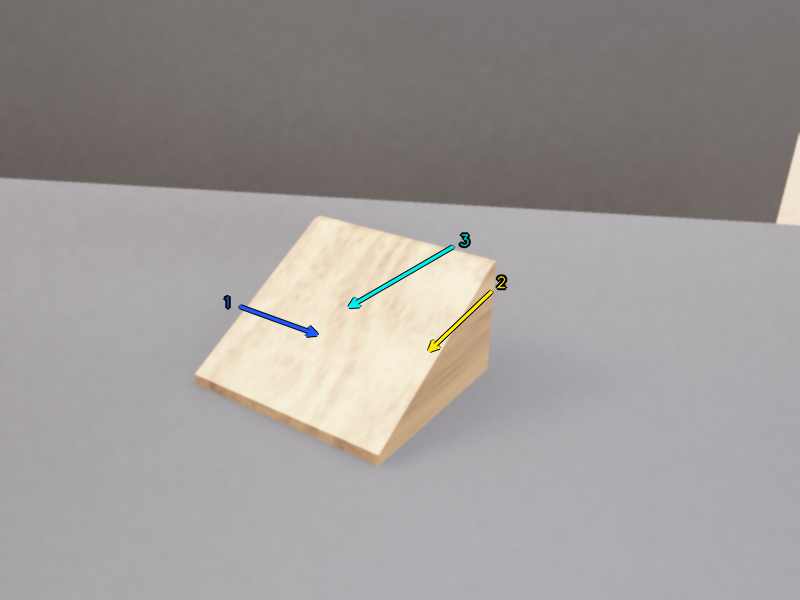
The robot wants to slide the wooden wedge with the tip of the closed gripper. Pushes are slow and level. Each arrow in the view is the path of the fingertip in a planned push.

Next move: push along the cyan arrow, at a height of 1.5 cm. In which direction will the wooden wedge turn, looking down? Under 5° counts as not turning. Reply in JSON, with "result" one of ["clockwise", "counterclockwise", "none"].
{"result": "counterclockwise"}
